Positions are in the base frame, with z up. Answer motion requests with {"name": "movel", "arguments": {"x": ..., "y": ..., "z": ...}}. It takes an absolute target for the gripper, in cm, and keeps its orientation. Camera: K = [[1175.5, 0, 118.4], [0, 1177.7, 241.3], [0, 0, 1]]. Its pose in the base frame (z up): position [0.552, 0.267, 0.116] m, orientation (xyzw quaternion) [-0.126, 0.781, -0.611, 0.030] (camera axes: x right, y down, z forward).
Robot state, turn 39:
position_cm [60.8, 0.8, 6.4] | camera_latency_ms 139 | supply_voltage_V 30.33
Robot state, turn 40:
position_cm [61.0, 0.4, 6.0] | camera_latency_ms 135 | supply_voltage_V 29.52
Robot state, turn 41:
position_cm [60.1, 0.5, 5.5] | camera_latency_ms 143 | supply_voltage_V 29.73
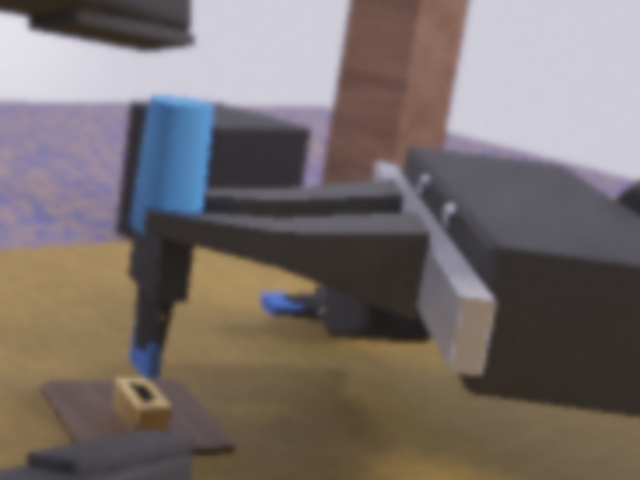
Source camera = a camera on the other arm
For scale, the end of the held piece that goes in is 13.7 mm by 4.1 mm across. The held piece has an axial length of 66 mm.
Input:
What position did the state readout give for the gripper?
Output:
[60.1, 0.5, 5.5]
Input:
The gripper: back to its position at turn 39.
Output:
{"name": "movel", "arguments": {"x": 60.8, "y": 0.8, "z": 6.4}}
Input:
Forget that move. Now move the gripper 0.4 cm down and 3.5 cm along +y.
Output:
{"name": "movel", "arguments": {"x": 60.1, "y": 4.0, "z": 5.1}}
